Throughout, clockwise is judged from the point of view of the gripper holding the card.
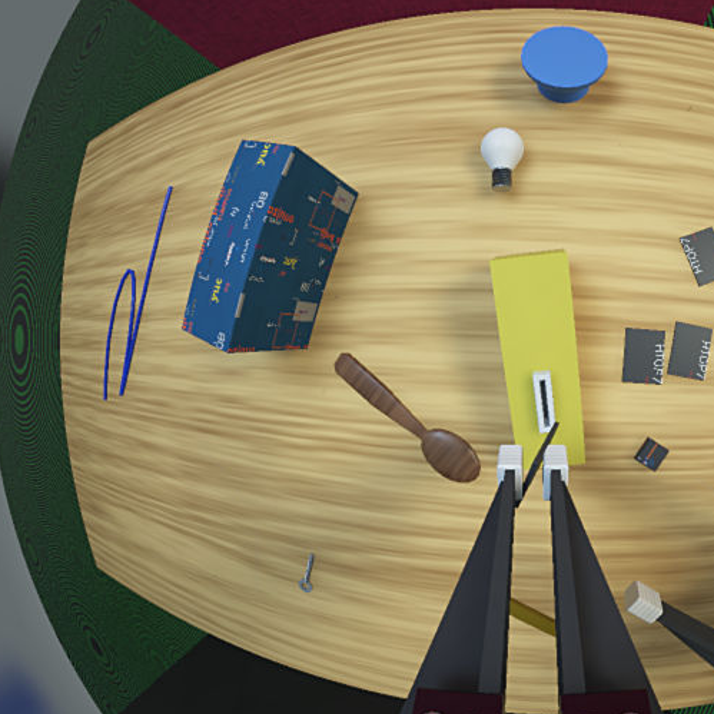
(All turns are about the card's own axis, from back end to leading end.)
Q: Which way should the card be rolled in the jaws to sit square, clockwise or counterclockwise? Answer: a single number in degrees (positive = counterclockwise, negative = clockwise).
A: 20

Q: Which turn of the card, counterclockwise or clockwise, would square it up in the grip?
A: Counterclockwise

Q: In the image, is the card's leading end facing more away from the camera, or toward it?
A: Away
